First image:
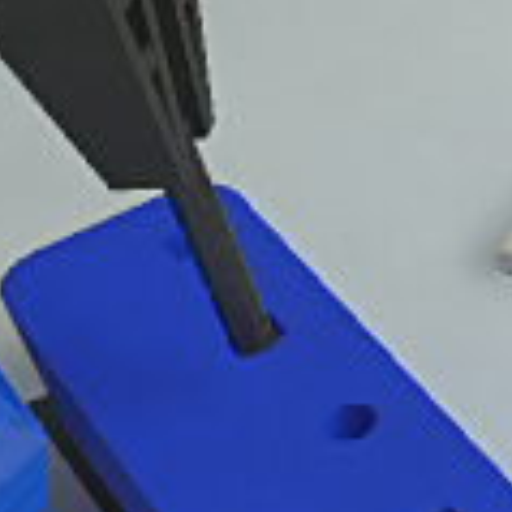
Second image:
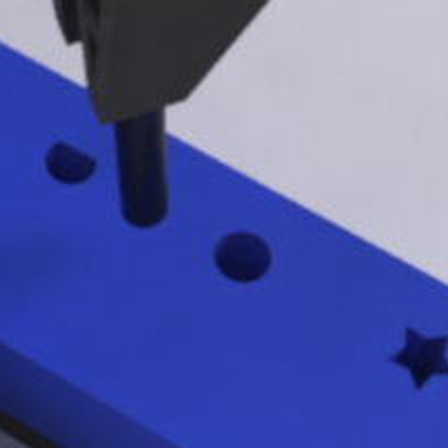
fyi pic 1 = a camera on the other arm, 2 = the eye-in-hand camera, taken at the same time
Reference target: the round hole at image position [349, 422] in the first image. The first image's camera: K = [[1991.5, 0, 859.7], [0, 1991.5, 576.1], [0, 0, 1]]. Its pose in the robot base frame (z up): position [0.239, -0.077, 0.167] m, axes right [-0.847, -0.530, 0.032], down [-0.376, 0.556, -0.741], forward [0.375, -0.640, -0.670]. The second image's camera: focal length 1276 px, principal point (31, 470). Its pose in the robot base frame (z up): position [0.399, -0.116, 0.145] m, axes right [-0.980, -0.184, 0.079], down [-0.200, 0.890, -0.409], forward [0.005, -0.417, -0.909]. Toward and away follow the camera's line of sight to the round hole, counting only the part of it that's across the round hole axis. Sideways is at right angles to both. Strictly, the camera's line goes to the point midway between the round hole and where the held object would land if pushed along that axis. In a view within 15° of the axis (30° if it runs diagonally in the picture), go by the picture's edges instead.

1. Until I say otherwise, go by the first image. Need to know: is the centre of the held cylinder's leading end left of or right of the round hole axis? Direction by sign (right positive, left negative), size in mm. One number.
-6.9
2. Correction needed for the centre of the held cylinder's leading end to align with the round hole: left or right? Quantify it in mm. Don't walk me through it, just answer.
right, 6.9 mm
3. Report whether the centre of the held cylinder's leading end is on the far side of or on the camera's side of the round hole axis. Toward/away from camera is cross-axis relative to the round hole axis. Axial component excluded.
far side
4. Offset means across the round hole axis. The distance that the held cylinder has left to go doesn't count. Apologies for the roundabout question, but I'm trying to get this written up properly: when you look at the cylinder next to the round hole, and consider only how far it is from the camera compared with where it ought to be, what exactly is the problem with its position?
It's too far from the camera
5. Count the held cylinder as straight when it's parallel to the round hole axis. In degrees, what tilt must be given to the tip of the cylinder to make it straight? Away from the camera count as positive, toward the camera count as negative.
+8.2°
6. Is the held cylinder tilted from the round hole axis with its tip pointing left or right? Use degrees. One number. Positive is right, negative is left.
+1.5
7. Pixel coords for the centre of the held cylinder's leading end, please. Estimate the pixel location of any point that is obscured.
(254, 344)
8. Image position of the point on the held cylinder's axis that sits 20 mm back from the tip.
(188, 189)
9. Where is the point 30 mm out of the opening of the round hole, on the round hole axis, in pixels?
(272, 208)
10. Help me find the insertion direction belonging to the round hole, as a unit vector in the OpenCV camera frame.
[0.08, 0.68, 0.73]
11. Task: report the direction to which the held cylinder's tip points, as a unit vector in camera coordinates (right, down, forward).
[0.16, 0.76, 0.63]
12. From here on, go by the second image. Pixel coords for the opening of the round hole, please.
(242, 256)
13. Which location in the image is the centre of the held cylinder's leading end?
(144, 208)
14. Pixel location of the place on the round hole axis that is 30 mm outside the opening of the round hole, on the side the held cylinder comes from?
(296, 104)
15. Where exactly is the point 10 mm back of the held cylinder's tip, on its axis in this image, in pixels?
(141, 151)
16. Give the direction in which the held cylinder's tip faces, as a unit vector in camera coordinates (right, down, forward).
[0.11, 0.38, 0.92]
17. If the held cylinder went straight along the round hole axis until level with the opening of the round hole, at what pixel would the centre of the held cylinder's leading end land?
(138, 240)
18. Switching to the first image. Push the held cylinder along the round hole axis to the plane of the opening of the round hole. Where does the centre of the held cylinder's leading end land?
(273, 392)
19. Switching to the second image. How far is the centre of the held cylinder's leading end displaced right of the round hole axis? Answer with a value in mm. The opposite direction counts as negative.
-11.8
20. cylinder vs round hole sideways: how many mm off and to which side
11.8 mm, left
